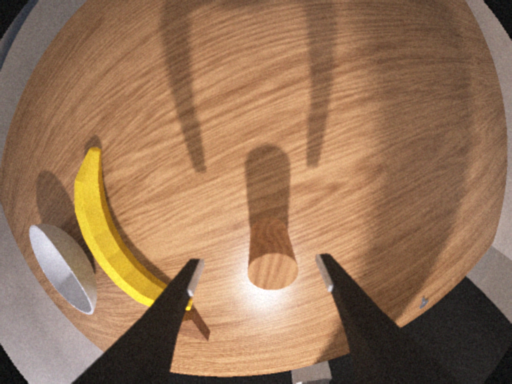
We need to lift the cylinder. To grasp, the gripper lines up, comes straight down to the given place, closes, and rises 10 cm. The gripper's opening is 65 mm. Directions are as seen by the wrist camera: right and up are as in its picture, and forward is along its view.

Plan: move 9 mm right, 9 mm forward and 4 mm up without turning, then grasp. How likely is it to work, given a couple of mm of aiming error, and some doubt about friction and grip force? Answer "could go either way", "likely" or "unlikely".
could go either way

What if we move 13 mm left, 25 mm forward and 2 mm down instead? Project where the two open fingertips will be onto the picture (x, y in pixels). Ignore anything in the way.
(196, 250) and (286, 248)

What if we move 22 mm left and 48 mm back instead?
(124, 294) and (294, 308)

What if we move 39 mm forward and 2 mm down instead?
(217, 245) and (299, 242)

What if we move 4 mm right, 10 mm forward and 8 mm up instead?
(214, 244) and (317, 240)

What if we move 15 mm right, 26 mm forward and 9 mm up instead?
(233, 236) and (324, 231)

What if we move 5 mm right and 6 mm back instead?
(210, 264) and (326, 258)

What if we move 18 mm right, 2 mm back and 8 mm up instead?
(233, 250) and (345, 242)
